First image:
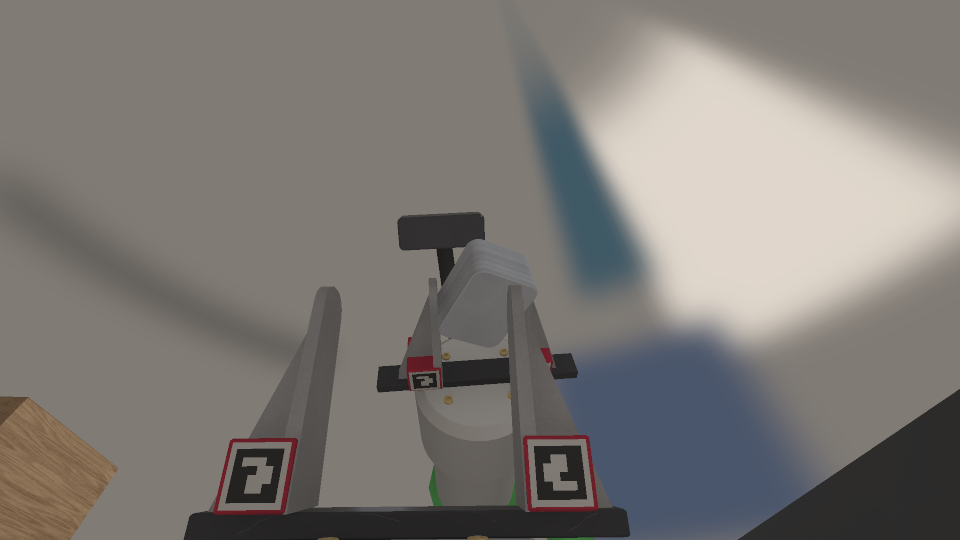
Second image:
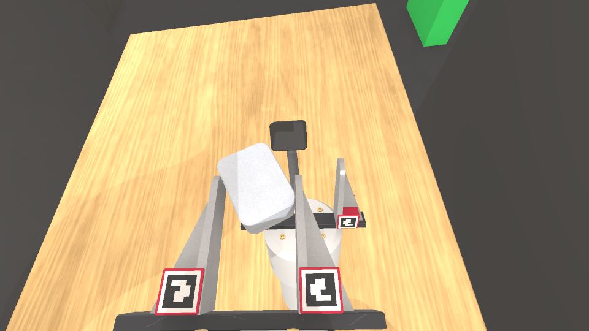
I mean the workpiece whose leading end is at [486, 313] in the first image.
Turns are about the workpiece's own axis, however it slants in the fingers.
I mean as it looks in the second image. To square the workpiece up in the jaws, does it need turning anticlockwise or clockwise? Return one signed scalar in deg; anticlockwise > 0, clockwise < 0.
-27
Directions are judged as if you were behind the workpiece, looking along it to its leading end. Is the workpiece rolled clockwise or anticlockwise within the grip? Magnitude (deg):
27° anticlockwise
